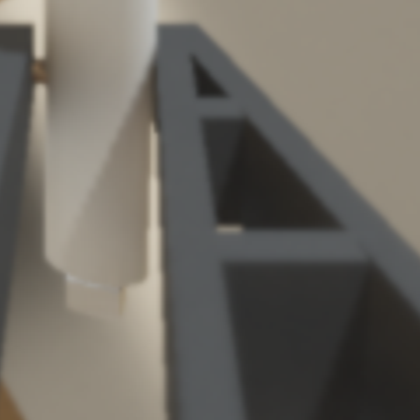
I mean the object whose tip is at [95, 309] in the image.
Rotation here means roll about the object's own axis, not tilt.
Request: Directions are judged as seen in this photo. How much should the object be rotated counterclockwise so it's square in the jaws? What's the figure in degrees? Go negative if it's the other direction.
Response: 20

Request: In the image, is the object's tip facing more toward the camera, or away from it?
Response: away
